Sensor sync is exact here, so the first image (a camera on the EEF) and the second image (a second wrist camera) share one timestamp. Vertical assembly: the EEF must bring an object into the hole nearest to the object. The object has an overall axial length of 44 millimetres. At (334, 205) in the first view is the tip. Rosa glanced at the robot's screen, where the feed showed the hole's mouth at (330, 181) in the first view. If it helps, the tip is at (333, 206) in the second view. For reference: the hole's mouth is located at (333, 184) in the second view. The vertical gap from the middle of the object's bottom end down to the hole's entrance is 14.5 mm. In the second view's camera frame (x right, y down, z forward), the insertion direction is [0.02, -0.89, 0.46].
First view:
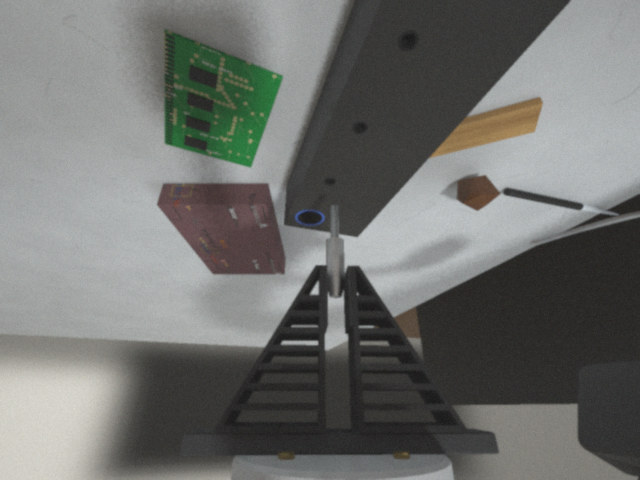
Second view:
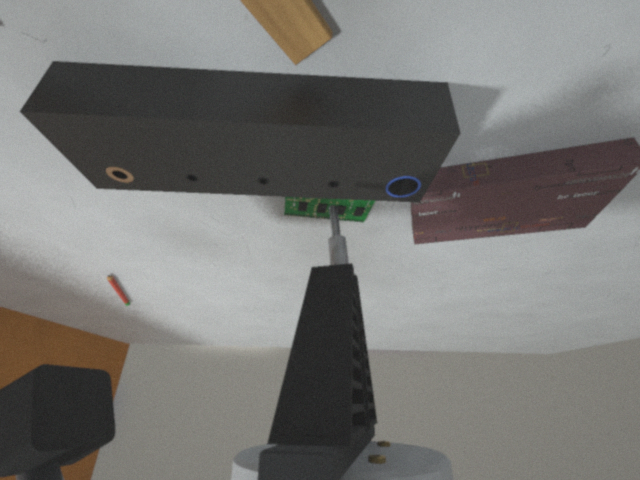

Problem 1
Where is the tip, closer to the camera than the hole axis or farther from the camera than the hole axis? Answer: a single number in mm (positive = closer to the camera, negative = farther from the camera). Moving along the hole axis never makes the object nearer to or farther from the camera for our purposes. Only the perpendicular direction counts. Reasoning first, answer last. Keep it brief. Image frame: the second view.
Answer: The second view: tip at (333, 206), hole at (333, 184)
The first view: tip at (334, 205), hole at (330, 181)
Let g be the gap along the axis, d the offset away from the second view's camera, and s the offset to the right in the second view
s ≈ -0.2 mm
In the second view it looks 10.4 mm out along the axis: 0.8 g + 0.61 d = 10.4
In the first view it looks 1.8 mm across the axis (right is positive): -0.96 d - 0.28 s = 1.8
Solving: g = 14.4 mm, d = -1.8 mm
=> 1.8
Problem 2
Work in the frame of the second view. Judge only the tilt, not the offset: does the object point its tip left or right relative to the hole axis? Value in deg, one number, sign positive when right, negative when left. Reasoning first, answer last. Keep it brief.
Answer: Tip at (333, 206)
20 mm back along its center line: (337, 243)
If it were straight, that would be at (333, 244)
The difference has a component of 4.1 px right
At about 2.24 px/mm, that's 4.1 / 2.24 = 1.8 mm
Its rear end leans asin(1.8 / 20) = 5° that way, so its tip points left
=> -5
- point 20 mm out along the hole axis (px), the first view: (330, 215)
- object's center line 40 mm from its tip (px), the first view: (335, 288)
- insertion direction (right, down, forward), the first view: [0.00, -0.88, 0.48]
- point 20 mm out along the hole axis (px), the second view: (333, 218)
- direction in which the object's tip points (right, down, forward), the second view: [-0.07, -0.88, 0.47]
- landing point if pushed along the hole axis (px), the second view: (333, 182)
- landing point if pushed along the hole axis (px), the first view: (333, 181)
